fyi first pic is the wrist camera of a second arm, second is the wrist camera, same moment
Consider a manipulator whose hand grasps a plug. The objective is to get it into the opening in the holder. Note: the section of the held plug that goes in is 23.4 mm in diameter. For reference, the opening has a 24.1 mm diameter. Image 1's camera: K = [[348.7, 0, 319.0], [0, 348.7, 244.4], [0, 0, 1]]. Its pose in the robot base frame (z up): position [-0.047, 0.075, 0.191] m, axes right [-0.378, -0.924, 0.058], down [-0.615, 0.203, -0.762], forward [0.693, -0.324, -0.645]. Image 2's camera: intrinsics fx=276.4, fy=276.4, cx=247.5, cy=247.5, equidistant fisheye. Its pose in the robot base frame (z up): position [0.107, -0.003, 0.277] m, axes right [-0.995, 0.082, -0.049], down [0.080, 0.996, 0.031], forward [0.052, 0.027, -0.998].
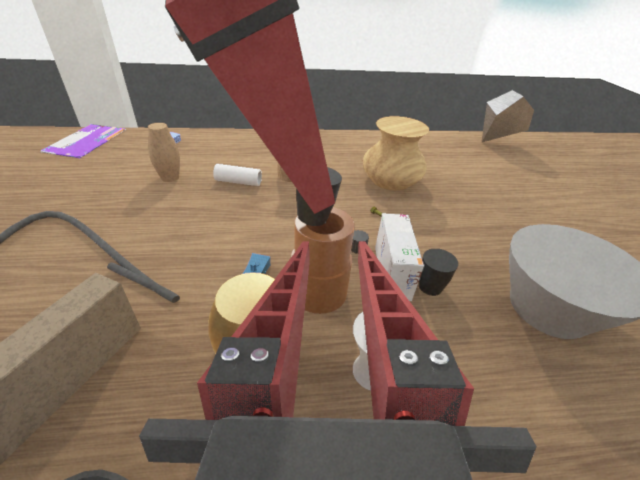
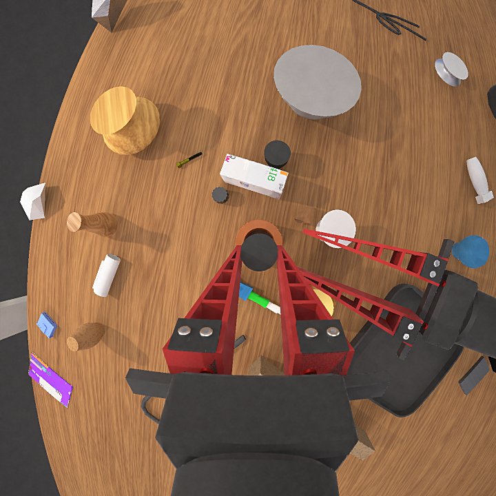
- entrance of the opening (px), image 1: x=324, y=222
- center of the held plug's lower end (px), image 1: x=312, y=217
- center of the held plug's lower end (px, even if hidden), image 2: x=260, y=255
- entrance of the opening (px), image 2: x=259, y=243
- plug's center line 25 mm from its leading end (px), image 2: x=259, y=252
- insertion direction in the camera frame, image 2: [0.05, -0.03, 1.00]
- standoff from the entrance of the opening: 6 mm
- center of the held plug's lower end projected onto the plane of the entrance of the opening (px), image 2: x=260, y=254
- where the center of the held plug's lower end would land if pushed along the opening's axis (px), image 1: x=311, y=225
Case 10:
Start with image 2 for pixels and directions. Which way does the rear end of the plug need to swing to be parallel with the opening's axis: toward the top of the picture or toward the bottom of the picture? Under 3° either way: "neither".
down
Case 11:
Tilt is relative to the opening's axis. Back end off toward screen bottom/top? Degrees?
Toward screen top, 7°
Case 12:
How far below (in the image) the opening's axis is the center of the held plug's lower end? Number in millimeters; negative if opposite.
9
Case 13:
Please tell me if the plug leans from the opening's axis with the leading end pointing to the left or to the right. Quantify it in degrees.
right, 1°
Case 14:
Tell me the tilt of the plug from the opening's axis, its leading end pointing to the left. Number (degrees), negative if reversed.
-1
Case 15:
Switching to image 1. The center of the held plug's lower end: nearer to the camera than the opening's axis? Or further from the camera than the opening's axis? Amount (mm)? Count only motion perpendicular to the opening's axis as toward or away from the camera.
nearer, 4 mm
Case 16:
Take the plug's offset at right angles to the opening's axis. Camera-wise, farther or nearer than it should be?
Nearer
